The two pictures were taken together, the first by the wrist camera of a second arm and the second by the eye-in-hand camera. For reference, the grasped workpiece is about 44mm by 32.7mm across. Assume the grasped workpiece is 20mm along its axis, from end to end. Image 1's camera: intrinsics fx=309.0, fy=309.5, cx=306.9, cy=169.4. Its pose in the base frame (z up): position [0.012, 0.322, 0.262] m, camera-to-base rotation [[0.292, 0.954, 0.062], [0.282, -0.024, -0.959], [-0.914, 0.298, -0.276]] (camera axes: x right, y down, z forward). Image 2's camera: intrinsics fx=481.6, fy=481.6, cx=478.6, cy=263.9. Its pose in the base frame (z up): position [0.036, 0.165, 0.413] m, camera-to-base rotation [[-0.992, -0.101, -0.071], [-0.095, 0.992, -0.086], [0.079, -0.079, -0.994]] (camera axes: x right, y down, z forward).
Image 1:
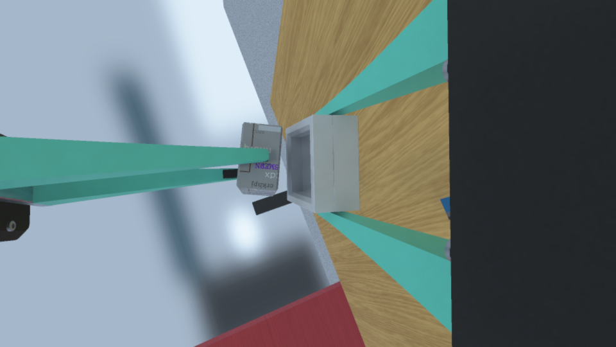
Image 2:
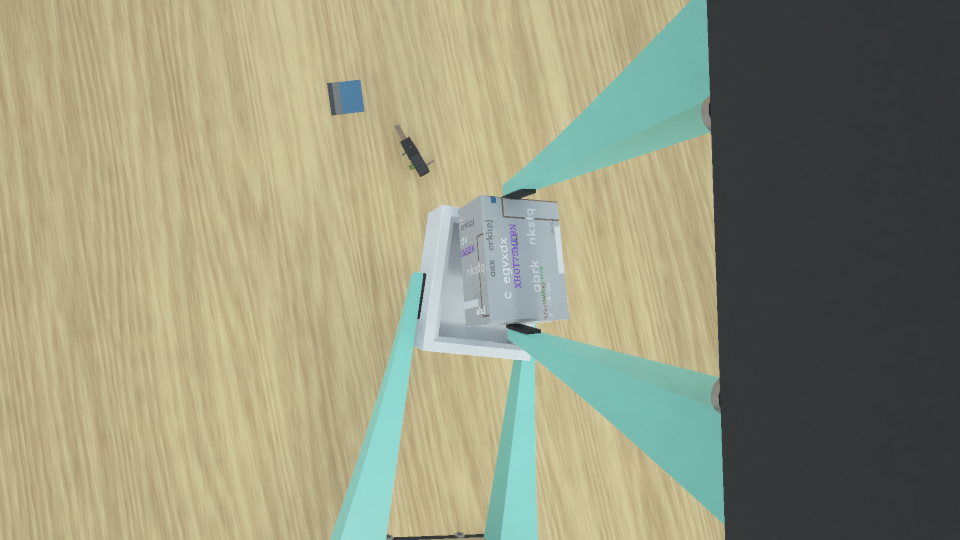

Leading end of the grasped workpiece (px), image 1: [278, 165]
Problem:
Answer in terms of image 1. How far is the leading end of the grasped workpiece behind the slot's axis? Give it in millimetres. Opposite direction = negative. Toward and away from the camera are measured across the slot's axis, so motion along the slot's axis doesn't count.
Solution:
6.5
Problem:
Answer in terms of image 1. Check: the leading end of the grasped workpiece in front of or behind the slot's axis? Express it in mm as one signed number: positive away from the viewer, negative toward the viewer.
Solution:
6.5
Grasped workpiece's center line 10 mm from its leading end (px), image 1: [260, 163]
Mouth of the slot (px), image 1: [297, 164]
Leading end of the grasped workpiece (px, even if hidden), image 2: [498, 267]
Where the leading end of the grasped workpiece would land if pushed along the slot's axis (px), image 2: [489, 268]
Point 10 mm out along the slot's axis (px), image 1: [279, 164]
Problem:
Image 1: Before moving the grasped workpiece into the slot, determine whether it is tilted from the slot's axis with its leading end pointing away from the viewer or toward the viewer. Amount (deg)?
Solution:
Toward, 9 deg
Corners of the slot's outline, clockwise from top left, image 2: [455, 221], [532, 236], [519, 345], [439, 336]
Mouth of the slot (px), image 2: [487, 284]
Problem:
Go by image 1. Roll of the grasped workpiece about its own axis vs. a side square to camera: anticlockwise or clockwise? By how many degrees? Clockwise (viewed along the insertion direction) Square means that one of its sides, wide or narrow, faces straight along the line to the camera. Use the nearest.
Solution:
Anticlockwise, 10 deg
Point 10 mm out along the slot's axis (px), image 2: [497, 284]
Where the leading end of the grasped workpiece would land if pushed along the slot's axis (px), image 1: [294, 164]
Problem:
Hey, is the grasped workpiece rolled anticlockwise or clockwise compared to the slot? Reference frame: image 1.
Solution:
Anticlockwise
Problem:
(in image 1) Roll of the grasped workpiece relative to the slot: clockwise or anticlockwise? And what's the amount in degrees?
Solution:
Anticlockwise, 9 deg
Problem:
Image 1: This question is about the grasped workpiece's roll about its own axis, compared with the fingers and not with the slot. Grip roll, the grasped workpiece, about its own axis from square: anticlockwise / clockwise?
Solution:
Clockwise
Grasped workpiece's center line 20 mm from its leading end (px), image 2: [527, 258]
